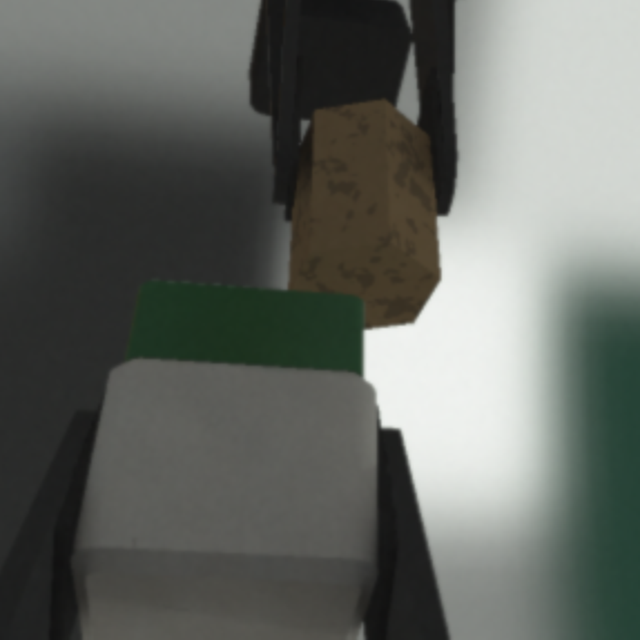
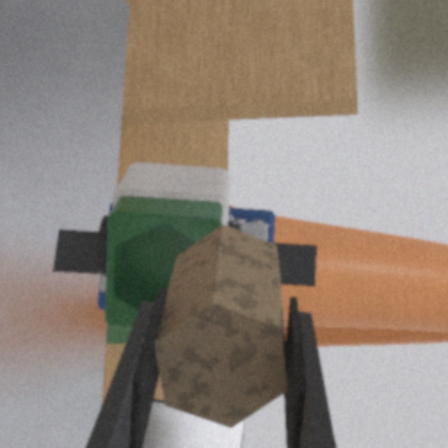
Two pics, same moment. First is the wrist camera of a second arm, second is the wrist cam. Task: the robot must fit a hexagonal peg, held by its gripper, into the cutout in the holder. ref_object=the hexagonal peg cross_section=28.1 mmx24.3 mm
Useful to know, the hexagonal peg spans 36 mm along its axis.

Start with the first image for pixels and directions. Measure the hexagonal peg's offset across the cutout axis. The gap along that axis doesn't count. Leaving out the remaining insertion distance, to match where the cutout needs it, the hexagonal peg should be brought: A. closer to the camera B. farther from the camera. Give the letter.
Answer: A
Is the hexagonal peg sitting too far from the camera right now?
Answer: Yes
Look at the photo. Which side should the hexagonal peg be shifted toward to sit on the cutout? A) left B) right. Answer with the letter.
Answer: A
